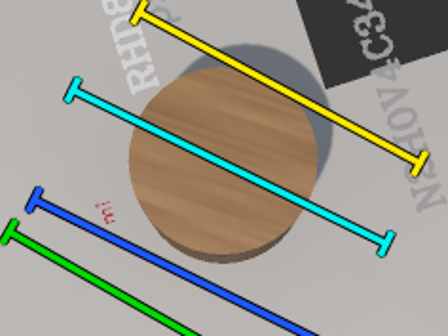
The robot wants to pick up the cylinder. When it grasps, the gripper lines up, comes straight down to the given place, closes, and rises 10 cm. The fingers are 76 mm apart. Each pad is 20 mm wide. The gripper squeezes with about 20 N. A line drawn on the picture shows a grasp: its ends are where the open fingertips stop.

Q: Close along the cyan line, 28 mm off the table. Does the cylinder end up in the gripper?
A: Yes
